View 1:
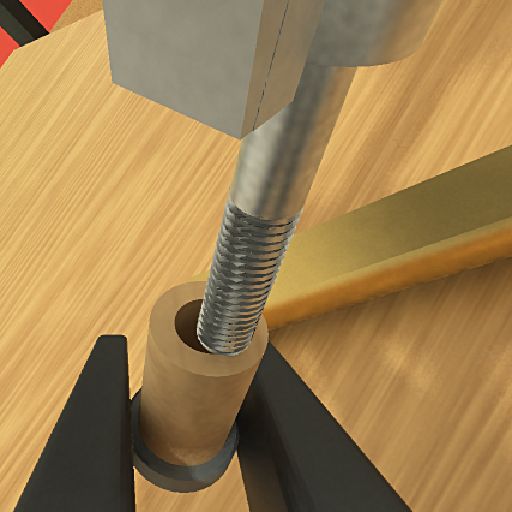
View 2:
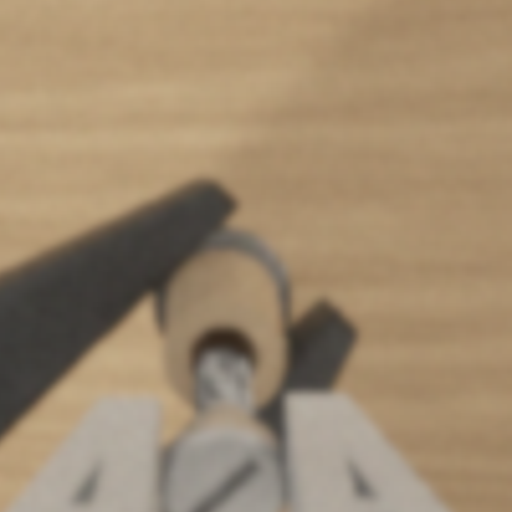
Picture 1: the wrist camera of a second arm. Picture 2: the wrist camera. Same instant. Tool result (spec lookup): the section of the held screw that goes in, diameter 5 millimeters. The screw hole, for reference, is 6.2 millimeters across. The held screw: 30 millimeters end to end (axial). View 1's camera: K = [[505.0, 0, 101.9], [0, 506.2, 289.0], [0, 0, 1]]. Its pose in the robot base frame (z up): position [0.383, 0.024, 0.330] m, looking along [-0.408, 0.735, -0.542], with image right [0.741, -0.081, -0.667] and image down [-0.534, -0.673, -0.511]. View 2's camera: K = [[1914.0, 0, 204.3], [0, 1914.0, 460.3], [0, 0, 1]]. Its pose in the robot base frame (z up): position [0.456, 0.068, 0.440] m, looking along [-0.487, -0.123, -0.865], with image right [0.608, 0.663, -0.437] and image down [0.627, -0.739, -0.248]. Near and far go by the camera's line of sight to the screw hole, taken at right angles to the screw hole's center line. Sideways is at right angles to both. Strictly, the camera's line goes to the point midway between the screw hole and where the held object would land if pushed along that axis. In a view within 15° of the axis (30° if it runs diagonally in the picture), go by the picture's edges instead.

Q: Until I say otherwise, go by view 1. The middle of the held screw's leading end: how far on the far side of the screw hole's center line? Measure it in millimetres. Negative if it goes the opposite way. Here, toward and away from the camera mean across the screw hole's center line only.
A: -0.7
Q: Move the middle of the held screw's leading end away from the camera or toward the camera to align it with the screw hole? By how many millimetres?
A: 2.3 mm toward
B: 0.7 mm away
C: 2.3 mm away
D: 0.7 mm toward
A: B
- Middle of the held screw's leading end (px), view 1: (223, 334)
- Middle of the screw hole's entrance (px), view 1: (208, 325)
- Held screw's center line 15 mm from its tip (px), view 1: (263, 204)
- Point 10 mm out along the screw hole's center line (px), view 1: (229, 247)
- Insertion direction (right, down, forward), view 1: [0.00, 0.65, 0.76]
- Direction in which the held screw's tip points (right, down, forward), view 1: [0.00, 0.65, 0.76]
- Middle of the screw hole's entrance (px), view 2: (223, 358)
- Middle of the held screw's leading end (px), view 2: (222, 377)
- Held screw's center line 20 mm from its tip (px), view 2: (223, 447)
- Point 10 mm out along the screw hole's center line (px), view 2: (223, 390)
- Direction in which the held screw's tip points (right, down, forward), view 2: [0.01, -0.32, 0.95]
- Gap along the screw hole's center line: 0.1 mm
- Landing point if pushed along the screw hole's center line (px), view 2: (222, 376)
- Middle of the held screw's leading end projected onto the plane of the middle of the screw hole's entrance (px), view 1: (222, 335)
